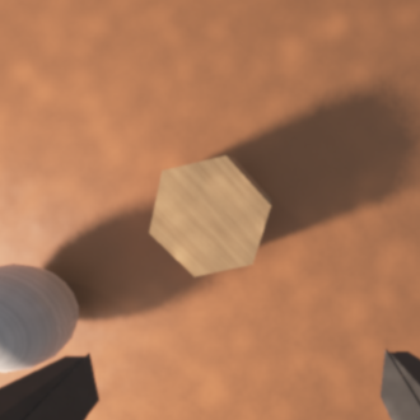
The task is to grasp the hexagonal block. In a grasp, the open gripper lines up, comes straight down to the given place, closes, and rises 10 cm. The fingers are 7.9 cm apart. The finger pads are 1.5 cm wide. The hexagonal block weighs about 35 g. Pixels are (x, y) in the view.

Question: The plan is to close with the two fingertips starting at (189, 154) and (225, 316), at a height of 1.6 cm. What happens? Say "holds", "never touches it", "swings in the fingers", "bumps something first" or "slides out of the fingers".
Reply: holds
